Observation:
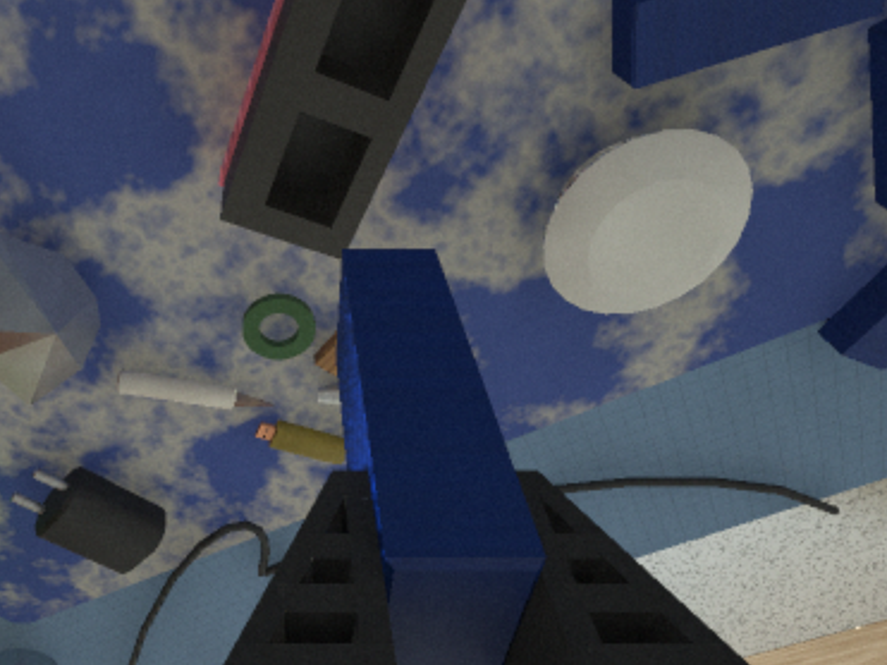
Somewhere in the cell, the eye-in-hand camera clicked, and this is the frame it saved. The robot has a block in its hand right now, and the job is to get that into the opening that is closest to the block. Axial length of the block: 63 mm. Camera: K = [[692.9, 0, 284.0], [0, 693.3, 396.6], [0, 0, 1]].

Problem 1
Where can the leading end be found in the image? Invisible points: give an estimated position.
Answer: [382, 303]
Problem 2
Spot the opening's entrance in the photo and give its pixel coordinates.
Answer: [316, 172]
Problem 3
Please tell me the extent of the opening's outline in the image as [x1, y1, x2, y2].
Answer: [264, 110, 372, 228]
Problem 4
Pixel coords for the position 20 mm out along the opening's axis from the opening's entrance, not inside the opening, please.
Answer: [321, 205]
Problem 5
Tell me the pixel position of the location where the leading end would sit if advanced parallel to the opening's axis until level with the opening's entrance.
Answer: [342, 143]
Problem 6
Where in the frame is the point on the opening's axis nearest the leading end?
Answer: [341, 341]
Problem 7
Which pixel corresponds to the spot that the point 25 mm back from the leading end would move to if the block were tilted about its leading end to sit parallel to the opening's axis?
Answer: [404, 397]
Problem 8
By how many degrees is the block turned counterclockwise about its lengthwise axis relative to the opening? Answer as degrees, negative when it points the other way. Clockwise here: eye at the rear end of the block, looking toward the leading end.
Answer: 21
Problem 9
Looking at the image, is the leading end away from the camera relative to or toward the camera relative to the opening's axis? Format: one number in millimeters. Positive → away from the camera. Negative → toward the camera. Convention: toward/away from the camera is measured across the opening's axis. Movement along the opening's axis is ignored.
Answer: -6
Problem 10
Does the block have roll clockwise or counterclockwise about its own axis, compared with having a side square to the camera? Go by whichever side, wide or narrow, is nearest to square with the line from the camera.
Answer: clockwise
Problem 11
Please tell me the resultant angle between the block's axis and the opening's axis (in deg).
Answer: 1
